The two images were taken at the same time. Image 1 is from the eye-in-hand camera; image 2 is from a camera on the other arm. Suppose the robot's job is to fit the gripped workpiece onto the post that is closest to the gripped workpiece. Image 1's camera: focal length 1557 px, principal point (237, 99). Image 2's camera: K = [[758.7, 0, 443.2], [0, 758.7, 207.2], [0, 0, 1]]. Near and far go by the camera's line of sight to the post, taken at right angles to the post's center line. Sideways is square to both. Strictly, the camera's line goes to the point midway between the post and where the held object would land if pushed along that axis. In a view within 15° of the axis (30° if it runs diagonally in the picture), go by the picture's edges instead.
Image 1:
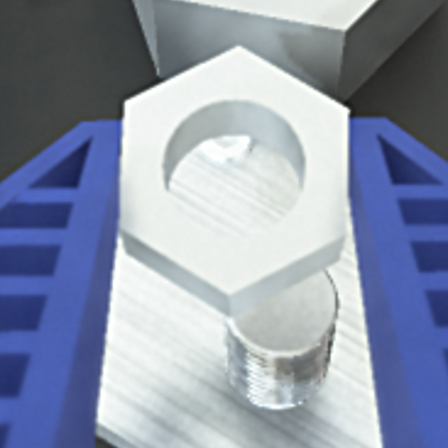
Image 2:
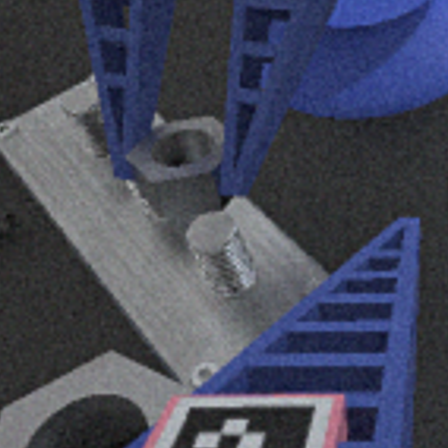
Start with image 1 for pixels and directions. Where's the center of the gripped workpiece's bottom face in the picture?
(234, 199)
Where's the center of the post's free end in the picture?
(281, 300)
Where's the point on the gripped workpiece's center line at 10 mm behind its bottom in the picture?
(234, 167)
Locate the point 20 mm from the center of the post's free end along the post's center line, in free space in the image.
(288, 223)
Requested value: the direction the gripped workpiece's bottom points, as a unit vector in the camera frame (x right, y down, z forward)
[0.00, 0.33, 0.94]
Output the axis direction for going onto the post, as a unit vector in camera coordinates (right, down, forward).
[0.00, 0.46, 0.89]
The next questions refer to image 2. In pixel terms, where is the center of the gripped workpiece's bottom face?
(196, 186)
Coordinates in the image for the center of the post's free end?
(210, 230)
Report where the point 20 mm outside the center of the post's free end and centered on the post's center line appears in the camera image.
(180, 171)
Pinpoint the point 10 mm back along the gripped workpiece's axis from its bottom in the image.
(183, 148)
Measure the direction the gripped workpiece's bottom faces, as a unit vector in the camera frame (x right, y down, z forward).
[0.04, 0.74, 0.67]
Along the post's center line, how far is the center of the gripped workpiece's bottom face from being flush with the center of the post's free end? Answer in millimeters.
19 mm
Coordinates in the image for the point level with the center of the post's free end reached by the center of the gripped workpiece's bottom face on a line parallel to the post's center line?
(224, 242)
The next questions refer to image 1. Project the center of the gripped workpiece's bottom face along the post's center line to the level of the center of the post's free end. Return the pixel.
(234, 275)
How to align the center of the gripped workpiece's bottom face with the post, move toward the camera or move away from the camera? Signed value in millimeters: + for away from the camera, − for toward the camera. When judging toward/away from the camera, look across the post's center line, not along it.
-3
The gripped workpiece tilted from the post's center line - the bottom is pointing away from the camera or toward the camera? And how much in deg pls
8° away
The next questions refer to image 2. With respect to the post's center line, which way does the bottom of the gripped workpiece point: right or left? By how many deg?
6° left
